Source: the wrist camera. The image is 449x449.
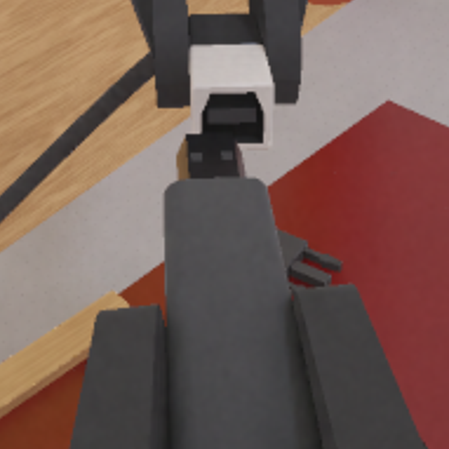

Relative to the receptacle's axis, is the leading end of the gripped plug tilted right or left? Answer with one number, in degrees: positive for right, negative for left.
-1

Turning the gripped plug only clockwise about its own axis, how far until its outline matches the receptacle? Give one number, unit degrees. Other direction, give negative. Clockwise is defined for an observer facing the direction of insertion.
0

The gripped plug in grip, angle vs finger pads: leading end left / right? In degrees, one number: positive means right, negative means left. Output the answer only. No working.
-1

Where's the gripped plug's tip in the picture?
(209, 158)

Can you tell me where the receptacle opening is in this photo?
(232, 118)

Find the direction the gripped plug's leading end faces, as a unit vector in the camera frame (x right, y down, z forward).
[-0.08, -0.50, 0.86]

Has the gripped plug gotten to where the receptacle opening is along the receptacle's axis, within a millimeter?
No

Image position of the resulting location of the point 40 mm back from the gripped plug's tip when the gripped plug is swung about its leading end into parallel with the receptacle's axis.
(231, 411)

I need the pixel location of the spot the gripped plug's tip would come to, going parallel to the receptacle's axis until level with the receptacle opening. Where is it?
(205, 119)
